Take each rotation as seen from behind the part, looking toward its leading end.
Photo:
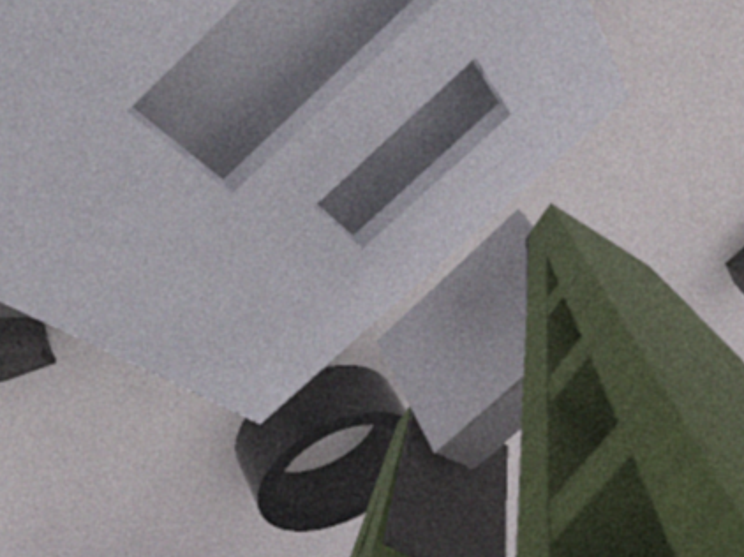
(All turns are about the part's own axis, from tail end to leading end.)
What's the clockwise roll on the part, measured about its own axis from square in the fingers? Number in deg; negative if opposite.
18
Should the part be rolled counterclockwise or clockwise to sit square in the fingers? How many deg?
Counterclockwise, 18°
